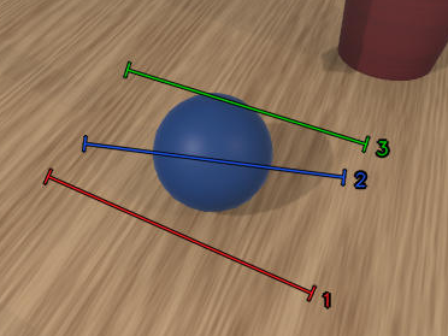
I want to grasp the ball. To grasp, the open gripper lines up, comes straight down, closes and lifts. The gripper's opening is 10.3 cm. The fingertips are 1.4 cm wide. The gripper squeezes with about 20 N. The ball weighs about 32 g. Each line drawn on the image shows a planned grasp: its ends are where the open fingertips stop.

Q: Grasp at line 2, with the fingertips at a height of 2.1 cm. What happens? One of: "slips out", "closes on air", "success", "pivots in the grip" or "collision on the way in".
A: success
